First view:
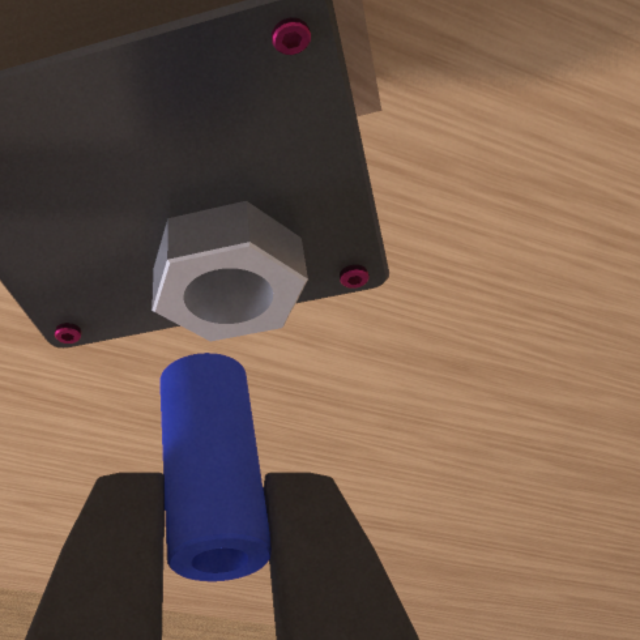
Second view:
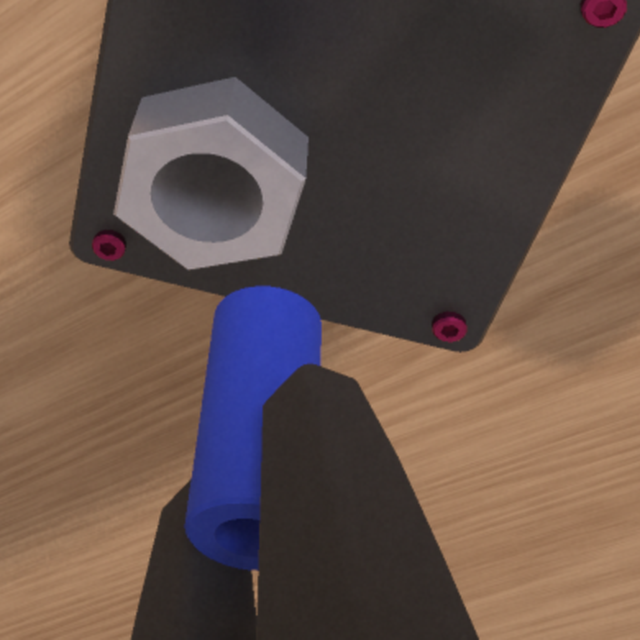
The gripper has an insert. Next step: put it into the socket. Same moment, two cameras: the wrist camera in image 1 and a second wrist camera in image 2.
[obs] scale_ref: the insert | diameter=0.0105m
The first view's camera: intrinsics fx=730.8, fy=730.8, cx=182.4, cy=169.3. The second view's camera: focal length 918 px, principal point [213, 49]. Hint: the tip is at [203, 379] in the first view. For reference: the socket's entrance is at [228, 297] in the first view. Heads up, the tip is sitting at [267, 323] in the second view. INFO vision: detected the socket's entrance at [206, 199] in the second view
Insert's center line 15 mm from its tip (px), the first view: [214, 502]
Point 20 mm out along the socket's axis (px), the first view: [235, 425]
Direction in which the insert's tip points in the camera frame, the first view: [-0.06, -0.64, 0.77]
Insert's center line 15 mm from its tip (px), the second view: [255, 468]
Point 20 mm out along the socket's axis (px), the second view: [179, 332]
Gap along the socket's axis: 17.9 mm
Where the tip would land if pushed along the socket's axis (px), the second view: [279, 204]
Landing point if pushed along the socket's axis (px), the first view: [200, 265]
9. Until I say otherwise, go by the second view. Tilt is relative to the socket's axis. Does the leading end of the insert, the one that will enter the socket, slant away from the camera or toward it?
toward
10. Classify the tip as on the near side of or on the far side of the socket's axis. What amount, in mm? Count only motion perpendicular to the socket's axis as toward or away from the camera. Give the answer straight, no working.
Near side, 0.9 mm
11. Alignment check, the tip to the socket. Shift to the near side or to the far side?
Far side
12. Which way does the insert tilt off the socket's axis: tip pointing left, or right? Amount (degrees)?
Left, 1°
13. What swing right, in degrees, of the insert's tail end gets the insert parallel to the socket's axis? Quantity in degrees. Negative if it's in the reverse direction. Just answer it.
-1
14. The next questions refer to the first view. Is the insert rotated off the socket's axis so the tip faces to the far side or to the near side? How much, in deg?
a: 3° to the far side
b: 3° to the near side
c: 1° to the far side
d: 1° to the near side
a
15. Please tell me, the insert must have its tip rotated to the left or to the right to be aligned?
To the right.
